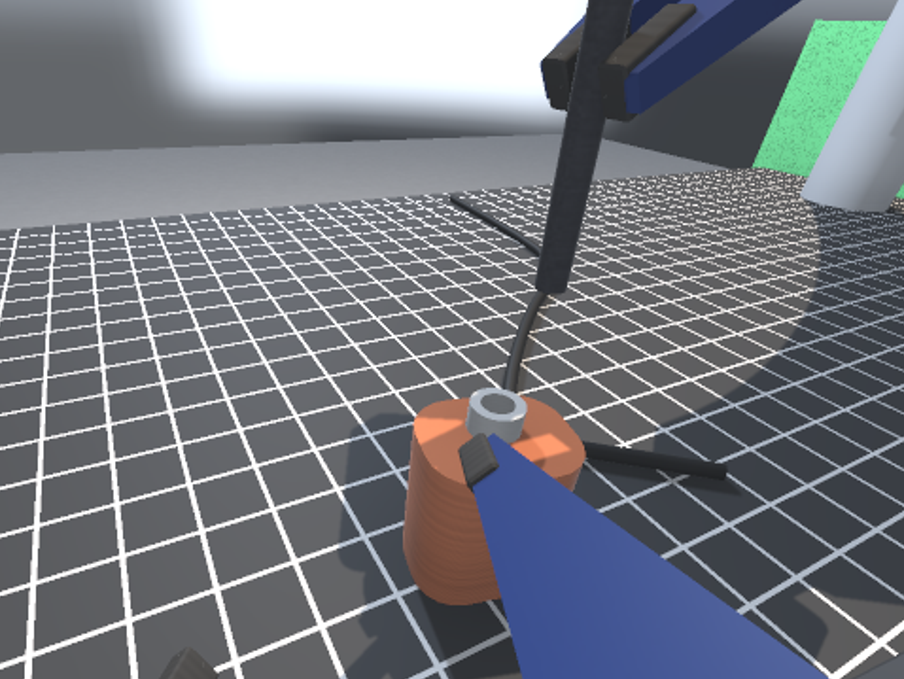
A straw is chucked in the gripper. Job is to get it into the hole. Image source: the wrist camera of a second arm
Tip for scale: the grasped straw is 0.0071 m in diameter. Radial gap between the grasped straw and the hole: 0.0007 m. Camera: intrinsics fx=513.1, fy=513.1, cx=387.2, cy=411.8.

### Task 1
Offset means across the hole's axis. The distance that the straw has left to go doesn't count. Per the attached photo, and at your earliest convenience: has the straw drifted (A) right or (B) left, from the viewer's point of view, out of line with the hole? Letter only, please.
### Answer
A
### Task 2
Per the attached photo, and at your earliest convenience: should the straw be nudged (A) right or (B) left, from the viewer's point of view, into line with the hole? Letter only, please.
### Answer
B
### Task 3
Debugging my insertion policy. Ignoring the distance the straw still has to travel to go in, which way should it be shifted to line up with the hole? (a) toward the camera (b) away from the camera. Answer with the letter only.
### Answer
a
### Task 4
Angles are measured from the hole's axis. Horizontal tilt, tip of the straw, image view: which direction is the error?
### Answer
Right
